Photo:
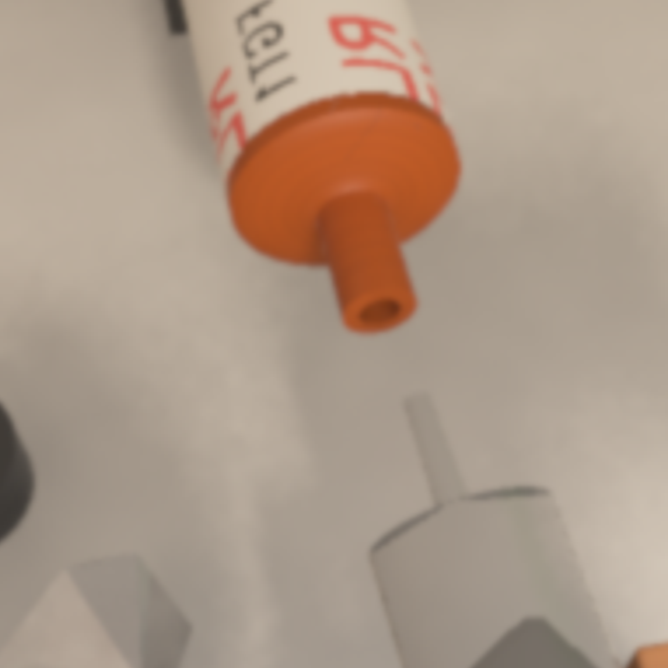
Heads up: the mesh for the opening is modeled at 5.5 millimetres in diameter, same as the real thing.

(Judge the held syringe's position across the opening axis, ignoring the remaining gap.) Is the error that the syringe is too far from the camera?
Yes
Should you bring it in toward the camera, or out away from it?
In toward the camera
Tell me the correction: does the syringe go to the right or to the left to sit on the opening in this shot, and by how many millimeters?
To the left, 1 millimeter
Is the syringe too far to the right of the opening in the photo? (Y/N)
Y
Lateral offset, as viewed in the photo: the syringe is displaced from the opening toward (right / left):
Right
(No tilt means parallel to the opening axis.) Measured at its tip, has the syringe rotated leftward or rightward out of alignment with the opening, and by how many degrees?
Leftward, 3°
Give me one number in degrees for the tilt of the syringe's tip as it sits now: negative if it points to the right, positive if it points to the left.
+3°
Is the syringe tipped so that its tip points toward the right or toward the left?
Its tip points toward the left.
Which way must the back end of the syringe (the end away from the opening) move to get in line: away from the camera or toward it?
Toward it
